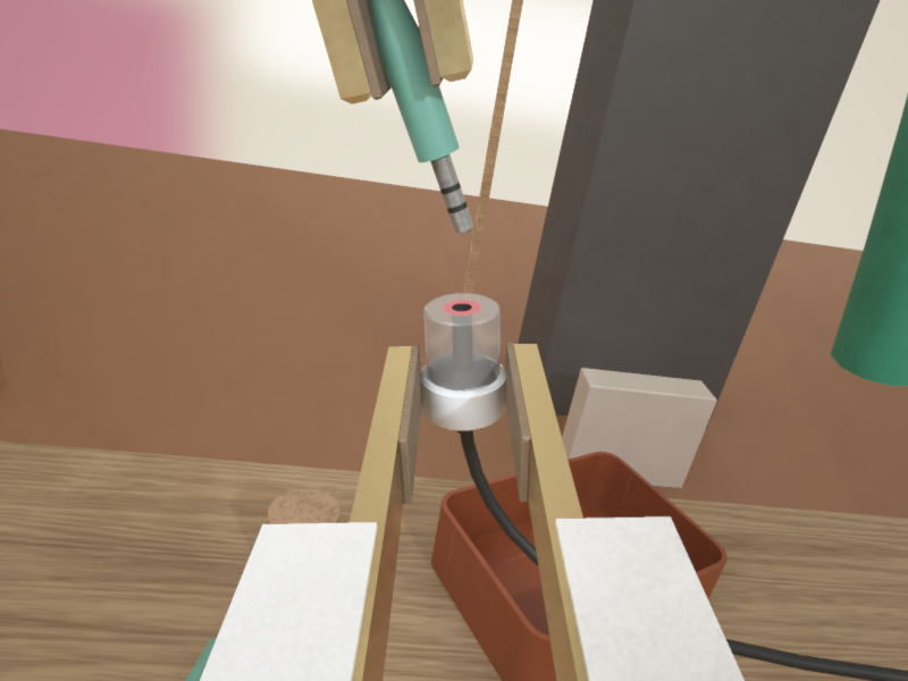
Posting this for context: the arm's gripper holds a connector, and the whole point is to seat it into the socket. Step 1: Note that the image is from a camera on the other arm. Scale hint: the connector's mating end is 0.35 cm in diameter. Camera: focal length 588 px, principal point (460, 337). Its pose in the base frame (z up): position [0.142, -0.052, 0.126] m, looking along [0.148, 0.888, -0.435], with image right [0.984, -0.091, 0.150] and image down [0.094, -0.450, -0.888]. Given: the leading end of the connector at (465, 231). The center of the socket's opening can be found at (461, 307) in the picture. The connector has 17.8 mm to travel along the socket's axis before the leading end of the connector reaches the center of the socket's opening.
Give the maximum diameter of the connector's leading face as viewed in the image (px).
14
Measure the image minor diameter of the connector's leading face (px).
4
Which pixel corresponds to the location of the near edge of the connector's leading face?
(465, 233)
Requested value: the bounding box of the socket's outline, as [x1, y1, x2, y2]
[451, 303, 472, 311]
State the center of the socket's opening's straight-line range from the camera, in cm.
11.8 cm
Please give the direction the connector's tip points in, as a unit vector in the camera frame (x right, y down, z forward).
[0.32, 0.84, 0.44]
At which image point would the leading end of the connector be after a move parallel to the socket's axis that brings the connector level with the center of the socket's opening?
(466, 321)
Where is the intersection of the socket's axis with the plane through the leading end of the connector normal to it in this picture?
(460, 221)
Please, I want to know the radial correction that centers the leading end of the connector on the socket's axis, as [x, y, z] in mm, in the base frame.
[-0.3, 6.6, 0.0]
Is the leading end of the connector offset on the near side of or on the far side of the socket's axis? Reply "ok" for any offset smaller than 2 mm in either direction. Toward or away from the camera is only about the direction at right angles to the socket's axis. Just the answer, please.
Near side
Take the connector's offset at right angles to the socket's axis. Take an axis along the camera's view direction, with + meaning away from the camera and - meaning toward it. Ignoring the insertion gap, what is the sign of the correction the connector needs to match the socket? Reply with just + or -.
+
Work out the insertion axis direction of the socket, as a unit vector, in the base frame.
[0.17, 0.01, -0.99]
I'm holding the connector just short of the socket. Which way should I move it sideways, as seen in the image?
Left.
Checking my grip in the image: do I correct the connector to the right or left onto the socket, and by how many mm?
Left, 0.9 mm
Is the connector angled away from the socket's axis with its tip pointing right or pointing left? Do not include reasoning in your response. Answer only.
Right
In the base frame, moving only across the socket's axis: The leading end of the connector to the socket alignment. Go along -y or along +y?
+y
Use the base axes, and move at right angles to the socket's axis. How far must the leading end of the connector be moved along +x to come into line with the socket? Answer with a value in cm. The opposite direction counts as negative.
-0.03
